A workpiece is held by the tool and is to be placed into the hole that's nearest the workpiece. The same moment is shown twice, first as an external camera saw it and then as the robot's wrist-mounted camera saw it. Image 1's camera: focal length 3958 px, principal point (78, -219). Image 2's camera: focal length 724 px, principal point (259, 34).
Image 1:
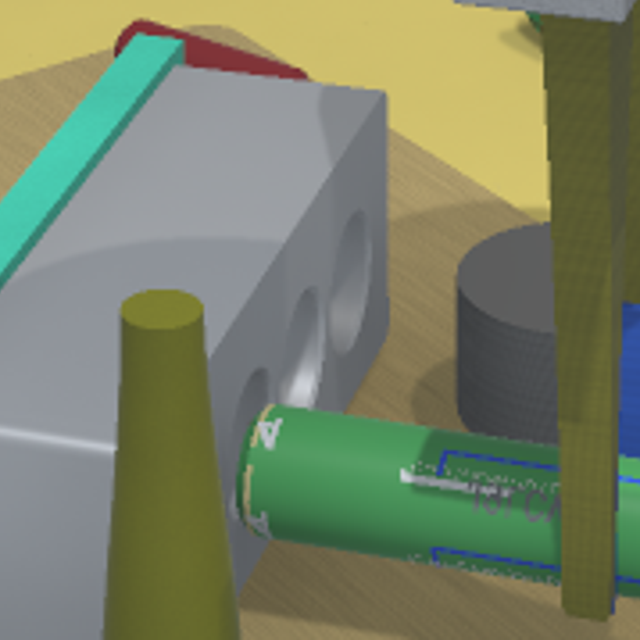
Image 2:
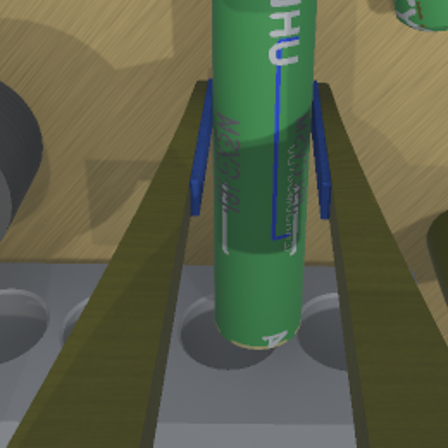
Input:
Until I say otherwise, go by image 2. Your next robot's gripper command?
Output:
Shift the workpiece 7.0 mm left. Then guide it straight in.
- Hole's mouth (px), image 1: (251, 446)
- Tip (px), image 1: (252, 467)
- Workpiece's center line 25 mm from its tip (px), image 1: (401, 491)
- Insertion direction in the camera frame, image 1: [-0.94, -0.09, 0.33]
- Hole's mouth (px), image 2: (229, 328)
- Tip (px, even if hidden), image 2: (257, 321)
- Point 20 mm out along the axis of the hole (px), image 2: (229, 263)
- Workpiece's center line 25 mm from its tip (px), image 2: (259, 238)
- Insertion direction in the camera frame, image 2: [-0.02, 0.93, 0.38]
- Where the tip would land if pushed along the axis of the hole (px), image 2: (257, 329)
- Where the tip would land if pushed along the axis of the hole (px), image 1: (238, 465)
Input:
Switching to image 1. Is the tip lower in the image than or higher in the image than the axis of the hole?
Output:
Lower
